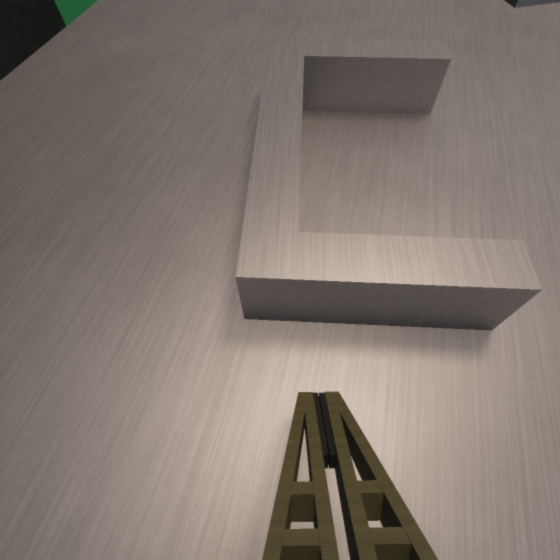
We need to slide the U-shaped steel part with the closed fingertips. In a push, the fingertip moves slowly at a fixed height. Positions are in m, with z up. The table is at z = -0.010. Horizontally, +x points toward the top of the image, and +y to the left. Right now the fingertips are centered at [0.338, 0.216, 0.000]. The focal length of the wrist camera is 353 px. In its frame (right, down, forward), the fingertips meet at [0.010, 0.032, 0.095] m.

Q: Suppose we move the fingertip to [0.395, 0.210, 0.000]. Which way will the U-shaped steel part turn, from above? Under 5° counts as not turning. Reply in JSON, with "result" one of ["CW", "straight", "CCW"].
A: {"result": "straight"}

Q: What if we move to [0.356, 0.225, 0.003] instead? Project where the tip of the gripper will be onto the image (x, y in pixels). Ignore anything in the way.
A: [284, 331]
